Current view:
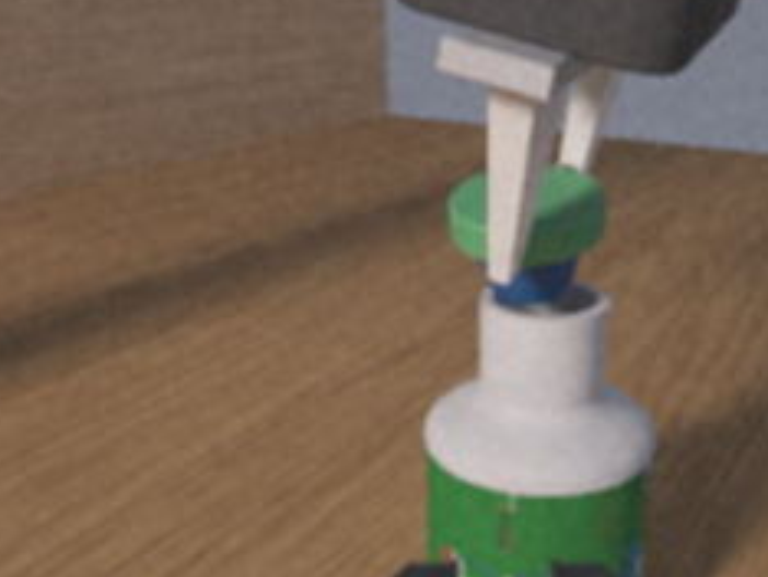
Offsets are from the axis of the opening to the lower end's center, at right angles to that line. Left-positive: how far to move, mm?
-4.2 mm

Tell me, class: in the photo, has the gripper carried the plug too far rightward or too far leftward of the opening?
It has carried it too far leftward.

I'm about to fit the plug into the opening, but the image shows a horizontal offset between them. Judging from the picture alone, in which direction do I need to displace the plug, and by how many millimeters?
Right, 4.2 mm.

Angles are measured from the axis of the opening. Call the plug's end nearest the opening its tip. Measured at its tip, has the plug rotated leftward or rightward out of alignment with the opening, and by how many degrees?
Rightward, 3.6°

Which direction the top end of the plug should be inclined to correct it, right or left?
It should be inclined to the right.

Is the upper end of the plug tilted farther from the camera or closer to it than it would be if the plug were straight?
closer

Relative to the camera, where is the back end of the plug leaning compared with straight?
Toward the camera

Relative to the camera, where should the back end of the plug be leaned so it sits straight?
Away from the camera
